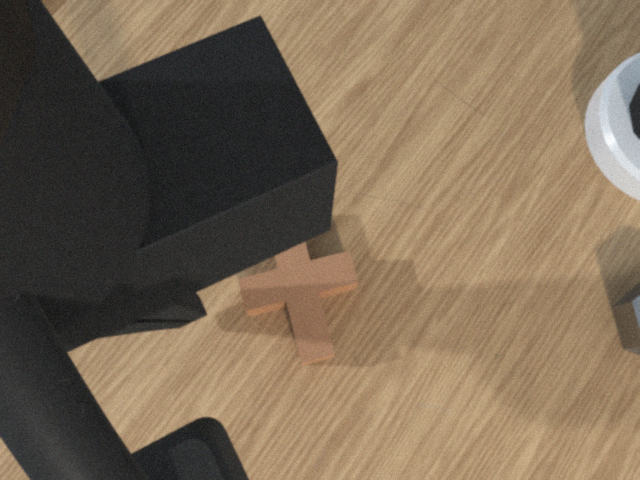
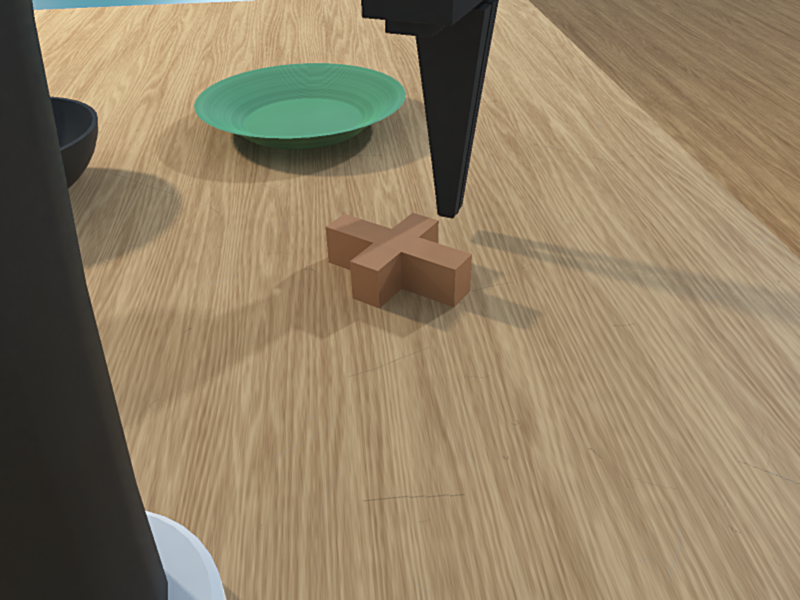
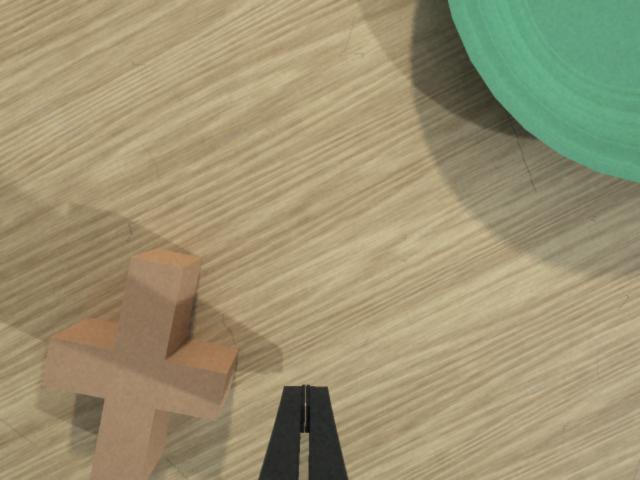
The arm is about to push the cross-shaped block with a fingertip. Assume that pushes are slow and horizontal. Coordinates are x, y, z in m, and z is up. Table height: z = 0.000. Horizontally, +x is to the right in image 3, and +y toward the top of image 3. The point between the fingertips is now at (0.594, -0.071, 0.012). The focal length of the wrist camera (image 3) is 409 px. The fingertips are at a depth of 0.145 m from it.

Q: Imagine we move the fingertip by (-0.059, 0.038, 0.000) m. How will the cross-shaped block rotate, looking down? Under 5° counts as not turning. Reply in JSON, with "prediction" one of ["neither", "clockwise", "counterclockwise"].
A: {"prediction": "counterclockwise"}
